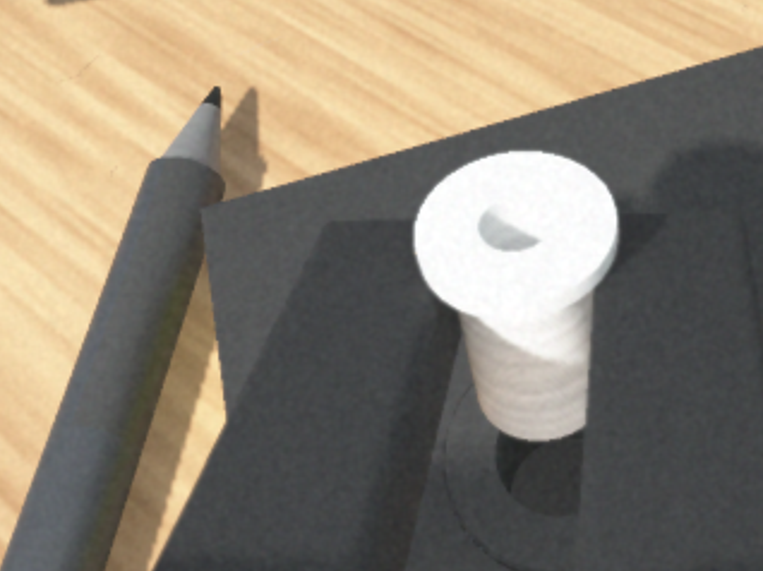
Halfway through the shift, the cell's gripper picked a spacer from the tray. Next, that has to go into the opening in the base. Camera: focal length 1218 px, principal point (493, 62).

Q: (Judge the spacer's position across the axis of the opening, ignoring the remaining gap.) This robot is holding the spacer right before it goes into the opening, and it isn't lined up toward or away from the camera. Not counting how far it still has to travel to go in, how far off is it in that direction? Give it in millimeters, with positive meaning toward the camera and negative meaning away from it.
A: -2.3 mm
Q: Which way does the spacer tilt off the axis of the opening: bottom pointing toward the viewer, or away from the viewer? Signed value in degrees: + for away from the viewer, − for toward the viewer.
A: -11
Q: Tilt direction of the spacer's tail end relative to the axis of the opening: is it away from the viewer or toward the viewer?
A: Away
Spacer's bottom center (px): (542, 382)
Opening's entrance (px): (558, 451)
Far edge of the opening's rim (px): (545, 391)
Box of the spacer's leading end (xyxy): [477, 328, 607, 440]
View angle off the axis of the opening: 21°
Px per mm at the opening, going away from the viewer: 9.2
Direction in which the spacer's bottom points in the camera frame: [0.13, 0.76, 0.64]
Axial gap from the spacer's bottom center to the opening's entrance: 12.7 mm
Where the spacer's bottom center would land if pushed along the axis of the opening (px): (553, 431)
